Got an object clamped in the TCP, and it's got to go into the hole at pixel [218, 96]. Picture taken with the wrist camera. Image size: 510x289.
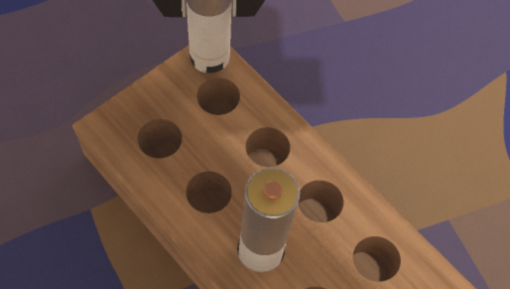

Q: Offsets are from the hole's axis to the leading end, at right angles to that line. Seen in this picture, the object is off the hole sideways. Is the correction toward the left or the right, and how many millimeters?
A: Toward the right, 2 mm
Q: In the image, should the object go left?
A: No
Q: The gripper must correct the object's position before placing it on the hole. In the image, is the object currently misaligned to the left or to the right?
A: To the left
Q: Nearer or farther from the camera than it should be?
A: farther
